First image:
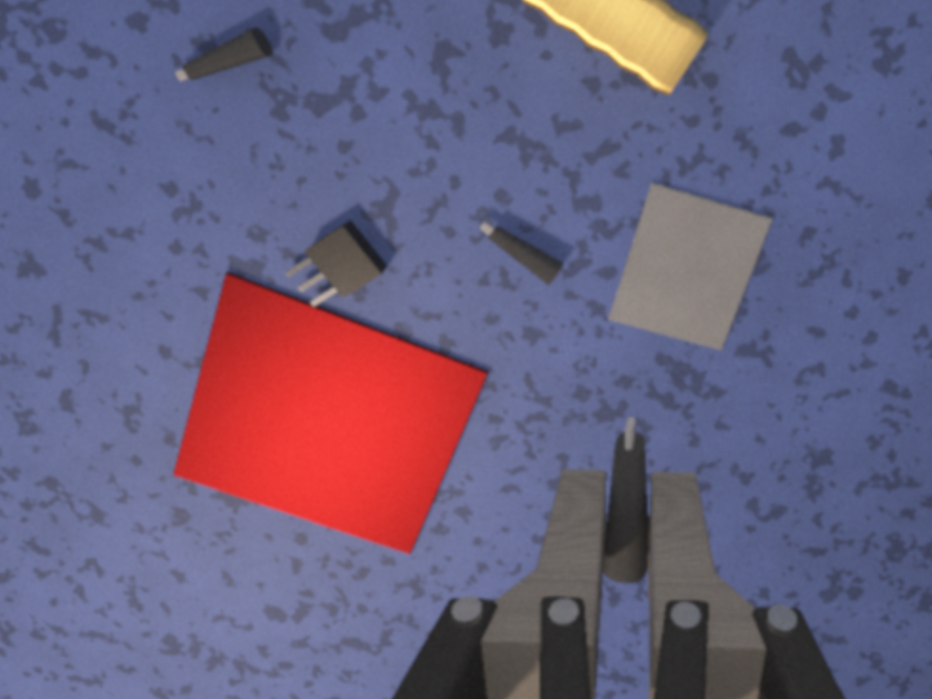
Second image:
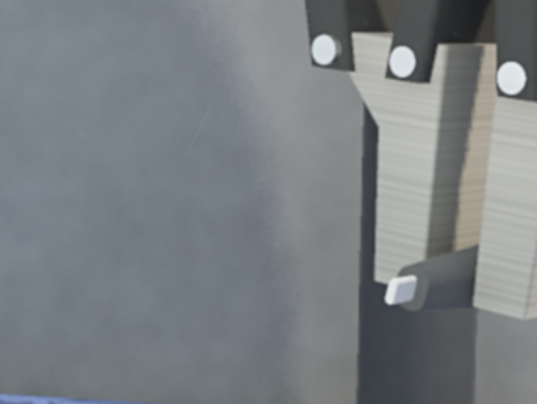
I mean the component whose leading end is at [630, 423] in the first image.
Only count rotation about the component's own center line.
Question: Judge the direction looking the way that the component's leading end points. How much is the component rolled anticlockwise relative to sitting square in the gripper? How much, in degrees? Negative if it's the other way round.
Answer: 10

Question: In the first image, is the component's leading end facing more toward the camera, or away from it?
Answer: Toward

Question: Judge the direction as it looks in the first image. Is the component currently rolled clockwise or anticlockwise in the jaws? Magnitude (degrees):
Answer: Clockwise, 10°

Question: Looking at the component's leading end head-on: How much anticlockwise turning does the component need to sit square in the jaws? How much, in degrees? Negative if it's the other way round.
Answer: 10
